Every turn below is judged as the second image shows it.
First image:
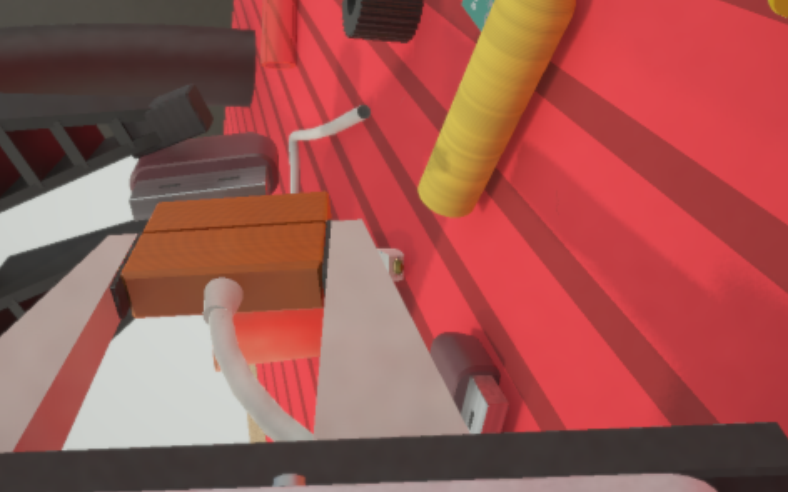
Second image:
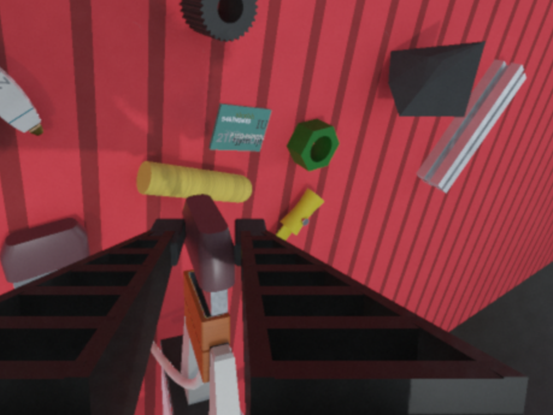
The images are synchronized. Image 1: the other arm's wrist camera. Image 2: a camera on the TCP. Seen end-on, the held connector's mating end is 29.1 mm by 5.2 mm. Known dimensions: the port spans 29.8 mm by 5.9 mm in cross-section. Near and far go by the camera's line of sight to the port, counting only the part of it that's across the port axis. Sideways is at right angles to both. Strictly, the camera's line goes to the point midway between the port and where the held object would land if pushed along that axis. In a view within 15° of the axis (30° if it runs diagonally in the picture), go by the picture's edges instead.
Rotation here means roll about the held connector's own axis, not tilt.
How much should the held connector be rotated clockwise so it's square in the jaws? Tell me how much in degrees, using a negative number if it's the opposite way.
17.6

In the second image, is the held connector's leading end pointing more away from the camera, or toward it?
away
